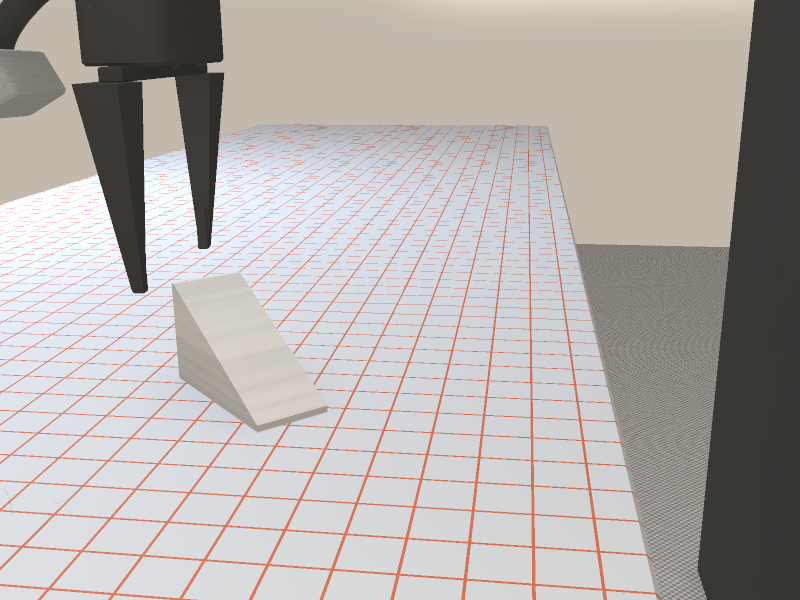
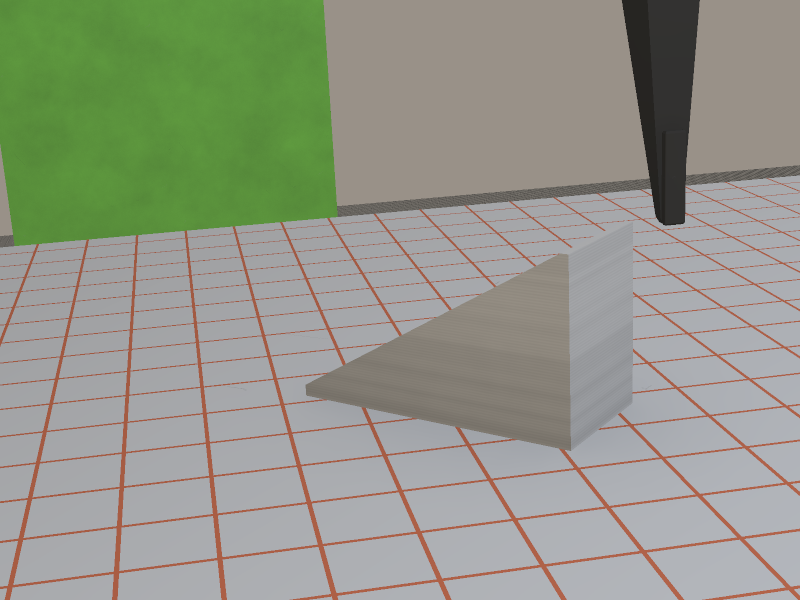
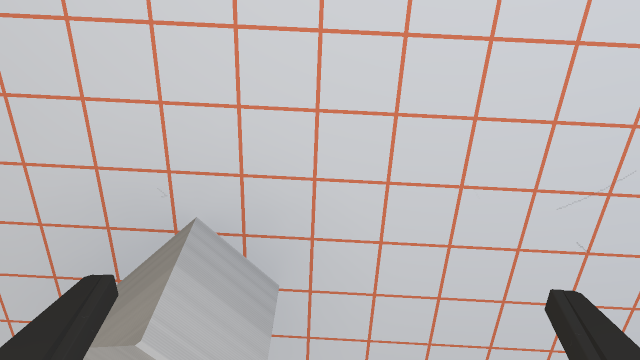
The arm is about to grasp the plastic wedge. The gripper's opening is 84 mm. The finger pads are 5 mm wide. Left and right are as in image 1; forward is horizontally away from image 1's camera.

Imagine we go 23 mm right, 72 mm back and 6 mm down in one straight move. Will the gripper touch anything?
Yes
